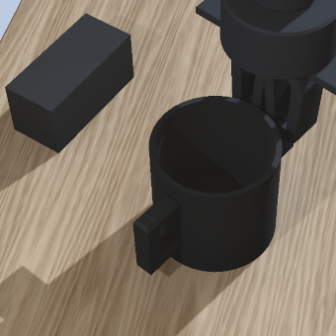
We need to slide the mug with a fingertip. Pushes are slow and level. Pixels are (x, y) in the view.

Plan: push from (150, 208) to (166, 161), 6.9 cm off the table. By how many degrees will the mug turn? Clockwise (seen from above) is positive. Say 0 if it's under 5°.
20
